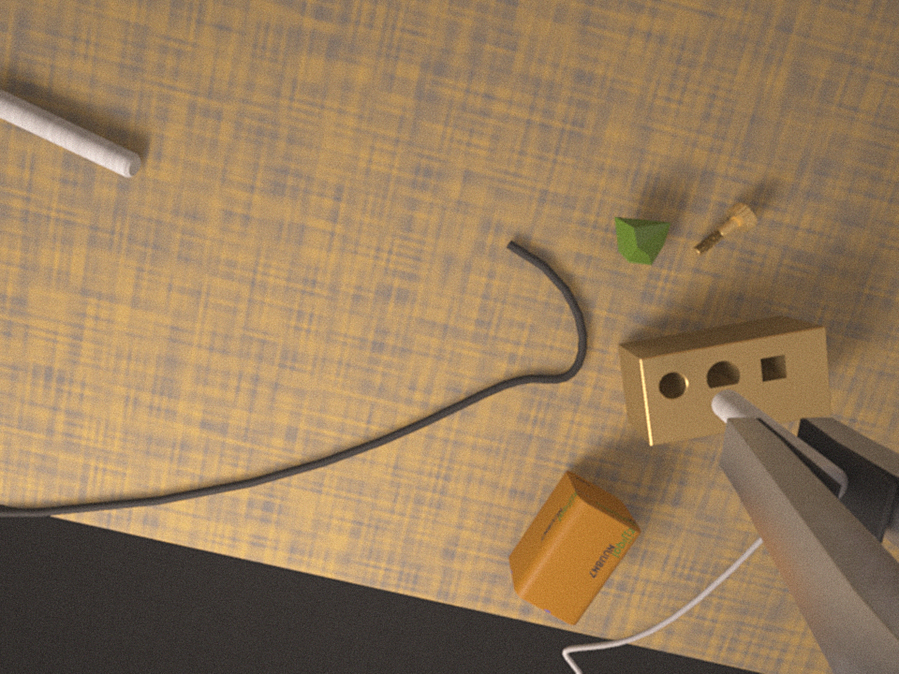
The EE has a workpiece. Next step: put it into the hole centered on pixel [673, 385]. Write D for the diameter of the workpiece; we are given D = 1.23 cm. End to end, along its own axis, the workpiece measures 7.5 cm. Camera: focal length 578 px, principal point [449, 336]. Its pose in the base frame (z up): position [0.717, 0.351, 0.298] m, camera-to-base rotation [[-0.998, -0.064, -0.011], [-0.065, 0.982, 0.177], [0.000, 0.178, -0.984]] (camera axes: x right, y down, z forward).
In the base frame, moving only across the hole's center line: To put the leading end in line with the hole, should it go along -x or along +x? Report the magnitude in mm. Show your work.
Move right ≈ -11.3 mm, along [-1.00, -0.06, 0.00]
Move toward the bottom of the picture ≈ 0.4 mm, along [-0.06, 1.00, 0.00]
x: -11.3 × -1.0 + 0.4 × -0.06 = 11.3 mm
Answer: 11.3 mm +x
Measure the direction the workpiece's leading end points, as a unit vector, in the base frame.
[-0.06, -0.05, -1.00]
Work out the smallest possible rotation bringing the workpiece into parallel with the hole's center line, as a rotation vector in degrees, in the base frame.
[3, -4, 0]
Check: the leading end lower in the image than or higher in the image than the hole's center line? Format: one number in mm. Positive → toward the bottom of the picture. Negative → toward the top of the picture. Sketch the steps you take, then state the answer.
Leading end at [725, 402], hole at [673, 385]
Gap along the axis ≈ 28.2 mm
Pushed straight in, it lands at [697, 385]
Its miss has a component of 0.8 px toward the top of the picture
Scale that way ≈ 2.08 px/mm
Offset = 0.8 / 2.08 = 0.4 mm
Answer: -0.4
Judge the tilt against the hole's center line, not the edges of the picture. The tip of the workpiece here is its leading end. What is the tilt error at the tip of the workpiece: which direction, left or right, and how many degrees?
Right, 4°
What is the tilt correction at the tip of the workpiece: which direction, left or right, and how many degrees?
Left, 4°
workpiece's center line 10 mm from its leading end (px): [735, 410]
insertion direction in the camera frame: [0.00, -0.18, 0.98]
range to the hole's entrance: 29.0 cm
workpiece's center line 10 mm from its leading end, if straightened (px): [737, 409]
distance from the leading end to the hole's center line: 11.3 mm
